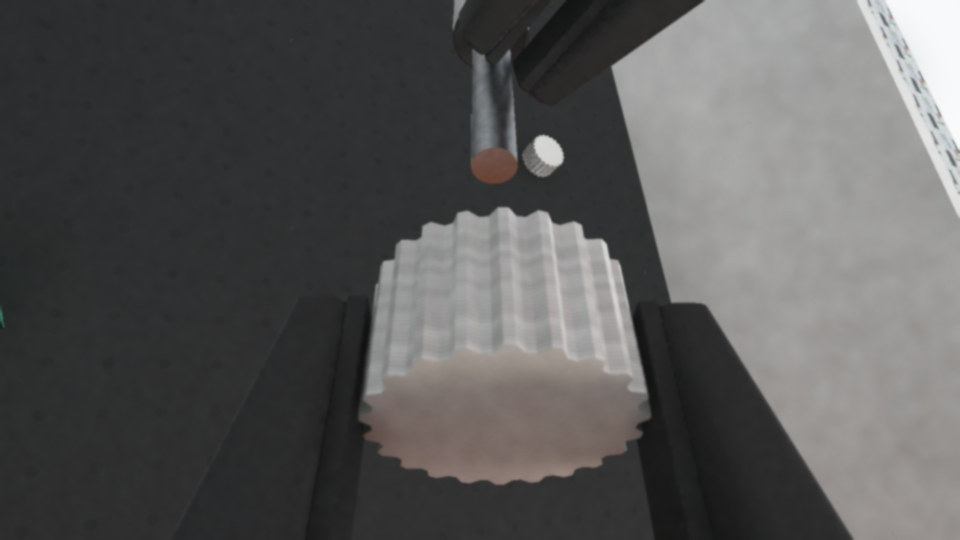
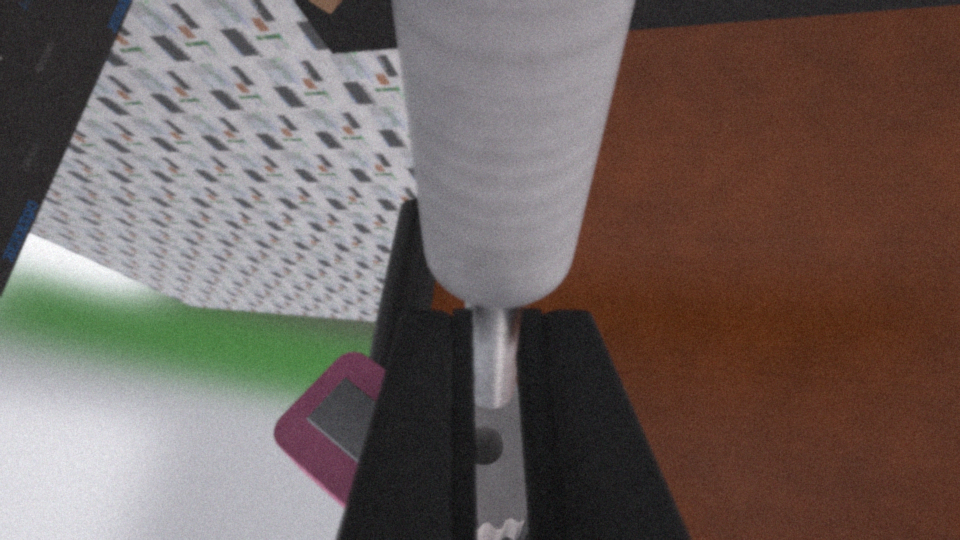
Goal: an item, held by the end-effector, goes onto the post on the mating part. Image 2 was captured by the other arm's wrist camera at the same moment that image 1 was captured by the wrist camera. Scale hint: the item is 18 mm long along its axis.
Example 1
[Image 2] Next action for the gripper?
Shift the item 1 mm to the right and 1 mm further from the camera. Then guide it straight on.
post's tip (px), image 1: (494, 166)
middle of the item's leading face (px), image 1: (499, 297)
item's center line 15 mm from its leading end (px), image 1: (503, 404)
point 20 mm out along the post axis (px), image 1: (496, 261)
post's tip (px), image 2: (491, 386)
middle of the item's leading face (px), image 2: (484, 445)
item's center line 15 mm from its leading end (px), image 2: (483, 467)
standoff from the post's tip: 27 mm
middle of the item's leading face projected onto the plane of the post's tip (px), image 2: (485, 394)
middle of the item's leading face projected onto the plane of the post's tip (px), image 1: (495, 158)
